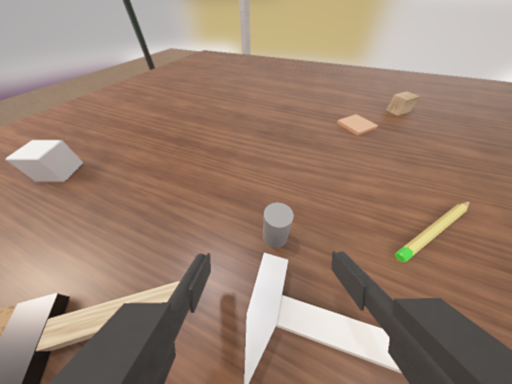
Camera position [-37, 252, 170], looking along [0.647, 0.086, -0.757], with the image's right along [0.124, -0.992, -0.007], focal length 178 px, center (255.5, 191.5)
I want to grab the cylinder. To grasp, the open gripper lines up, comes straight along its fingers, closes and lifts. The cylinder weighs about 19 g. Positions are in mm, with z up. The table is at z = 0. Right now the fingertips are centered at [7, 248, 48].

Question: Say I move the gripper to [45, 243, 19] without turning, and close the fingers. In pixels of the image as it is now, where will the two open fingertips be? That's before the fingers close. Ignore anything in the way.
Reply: [232, 232] and [320, 231]

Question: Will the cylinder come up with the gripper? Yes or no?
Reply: Yes

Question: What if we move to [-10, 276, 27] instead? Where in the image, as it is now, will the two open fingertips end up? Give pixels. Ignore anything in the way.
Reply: [170, 291] and [285, 289]

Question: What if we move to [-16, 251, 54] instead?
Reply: [191, 298] and [335, 296]

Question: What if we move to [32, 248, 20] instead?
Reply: [225, 244] and [317, 243]

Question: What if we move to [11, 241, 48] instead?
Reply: [221, 257] and [339, 255]

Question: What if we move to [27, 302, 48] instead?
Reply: [149, 228] and [255, 226]

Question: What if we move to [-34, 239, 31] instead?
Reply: [210, 343] and [348, 341]

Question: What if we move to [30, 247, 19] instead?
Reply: [225, 247] and [318, 245]
